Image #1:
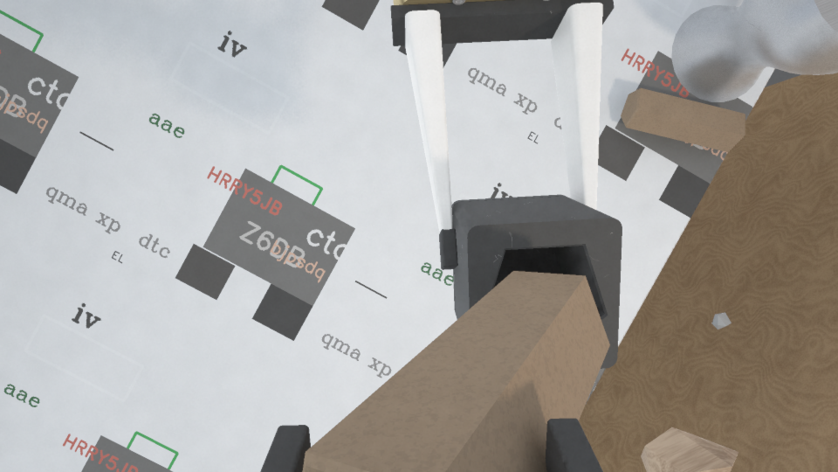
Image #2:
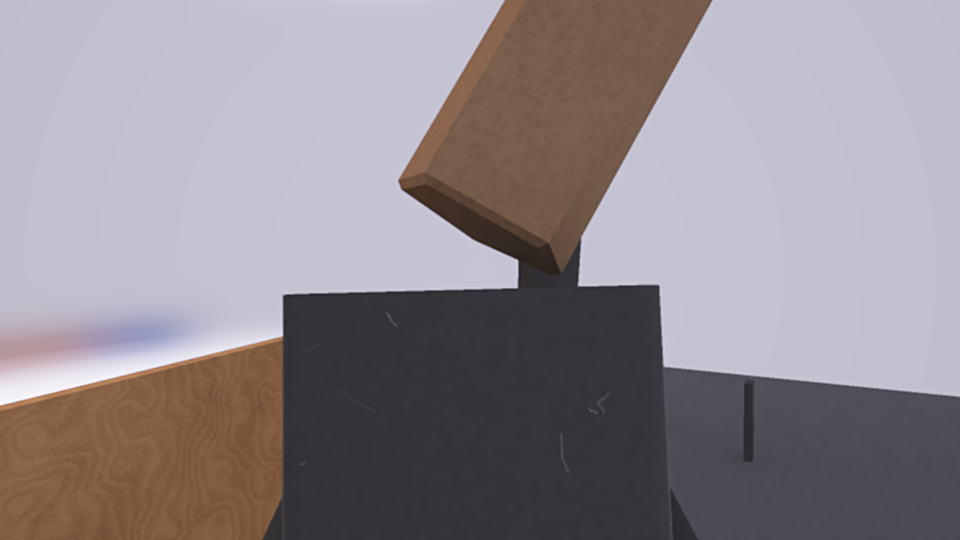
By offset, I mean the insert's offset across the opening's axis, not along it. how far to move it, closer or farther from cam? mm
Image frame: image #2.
closer, 2 mm

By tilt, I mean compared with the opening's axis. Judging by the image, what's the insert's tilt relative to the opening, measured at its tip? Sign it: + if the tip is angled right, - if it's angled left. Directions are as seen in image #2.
-31°

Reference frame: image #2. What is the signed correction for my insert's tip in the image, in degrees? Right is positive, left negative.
31°

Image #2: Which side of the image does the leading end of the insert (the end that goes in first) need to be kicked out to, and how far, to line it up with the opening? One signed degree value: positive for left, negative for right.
-31°

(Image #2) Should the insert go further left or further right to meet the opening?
left
